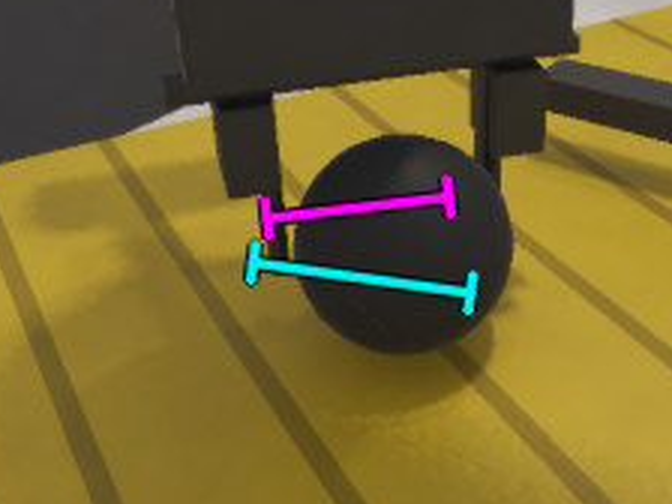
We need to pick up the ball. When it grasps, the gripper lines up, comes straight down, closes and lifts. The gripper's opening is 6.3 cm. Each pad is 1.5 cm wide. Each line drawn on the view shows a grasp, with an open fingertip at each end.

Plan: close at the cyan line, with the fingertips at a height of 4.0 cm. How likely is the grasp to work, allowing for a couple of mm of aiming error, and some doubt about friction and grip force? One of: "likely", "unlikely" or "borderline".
unlikely
